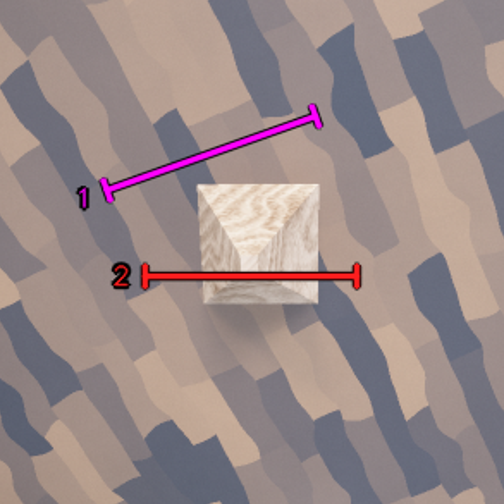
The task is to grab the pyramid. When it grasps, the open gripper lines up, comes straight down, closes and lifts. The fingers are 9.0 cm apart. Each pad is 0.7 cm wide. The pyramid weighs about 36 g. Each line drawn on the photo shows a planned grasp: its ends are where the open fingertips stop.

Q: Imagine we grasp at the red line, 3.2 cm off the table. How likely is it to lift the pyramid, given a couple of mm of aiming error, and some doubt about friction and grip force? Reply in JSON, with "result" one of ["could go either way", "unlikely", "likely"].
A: {"result": "likely"}
